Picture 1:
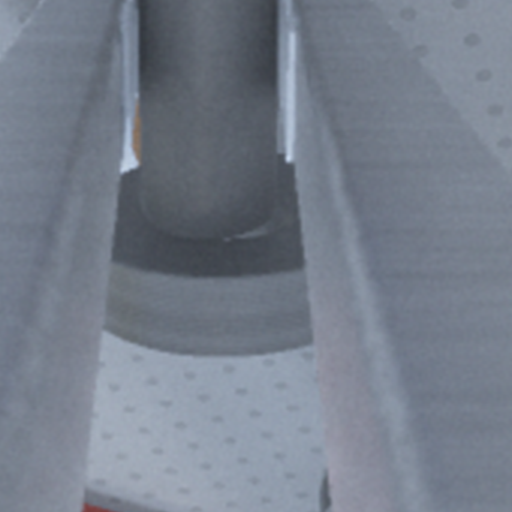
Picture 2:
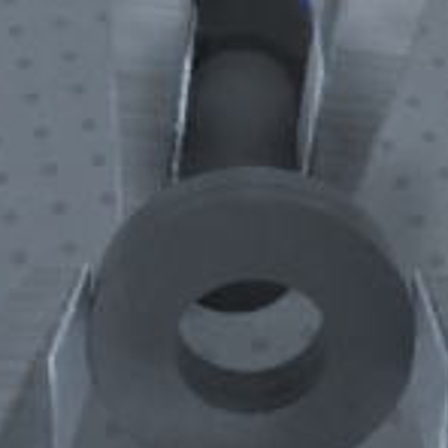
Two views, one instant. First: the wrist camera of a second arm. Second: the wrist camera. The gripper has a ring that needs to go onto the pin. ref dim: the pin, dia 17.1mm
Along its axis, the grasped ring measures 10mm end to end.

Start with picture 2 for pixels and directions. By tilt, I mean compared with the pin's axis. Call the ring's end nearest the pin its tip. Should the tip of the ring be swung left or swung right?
It should be swung right.

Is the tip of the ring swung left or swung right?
It's swung left.

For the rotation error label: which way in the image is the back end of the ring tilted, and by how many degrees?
Right, 3.0°

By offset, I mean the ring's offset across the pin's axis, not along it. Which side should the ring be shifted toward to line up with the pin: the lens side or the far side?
the lens side

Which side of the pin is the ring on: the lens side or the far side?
the far side

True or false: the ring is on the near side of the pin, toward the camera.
False

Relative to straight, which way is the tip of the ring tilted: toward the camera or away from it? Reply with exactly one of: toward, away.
away

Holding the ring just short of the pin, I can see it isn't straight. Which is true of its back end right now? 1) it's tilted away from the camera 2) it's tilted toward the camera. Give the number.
2

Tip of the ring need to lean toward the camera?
Yes

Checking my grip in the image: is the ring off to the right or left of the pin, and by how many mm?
Right, 2.2 mm

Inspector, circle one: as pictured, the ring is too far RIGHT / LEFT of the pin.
Right

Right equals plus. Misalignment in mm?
2.2 mm
